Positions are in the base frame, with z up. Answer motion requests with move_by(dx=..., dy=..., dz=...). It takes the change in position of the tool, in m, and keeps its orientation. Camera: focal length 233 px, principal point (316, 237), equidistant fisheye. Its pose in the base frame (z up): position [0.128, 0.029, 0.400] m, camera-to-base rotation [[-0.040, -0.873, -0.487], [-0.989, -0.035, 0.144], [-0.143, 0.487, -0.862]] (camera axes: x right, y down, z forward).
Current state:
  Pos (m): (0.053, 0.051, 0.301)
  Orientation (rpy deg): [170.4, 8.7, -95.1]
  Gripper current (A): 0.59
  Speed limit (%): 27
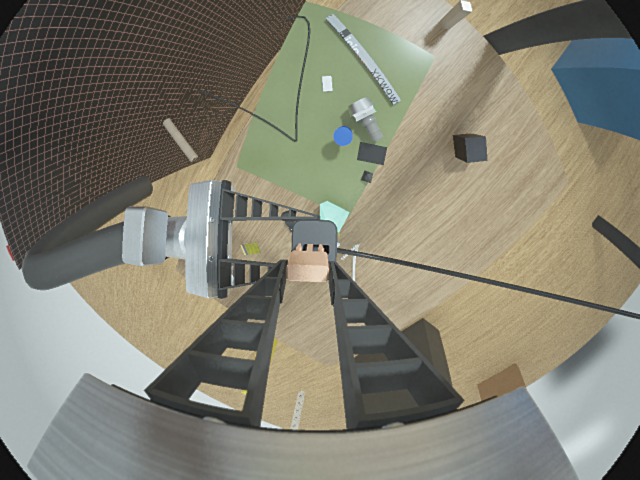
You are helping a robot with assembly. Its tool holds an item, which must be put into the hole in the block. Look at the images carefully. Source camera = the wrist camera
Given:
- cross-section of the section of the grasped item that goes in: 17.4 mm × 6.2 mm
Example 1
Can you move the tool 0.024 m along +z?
move_by(dx=0.000, dy=0.000, dz=0.024)
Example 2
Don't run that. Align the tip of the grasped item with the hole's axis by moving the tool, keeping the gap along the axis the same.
move_by(dx=-0.001, dy=-0.004, dz=0.000)
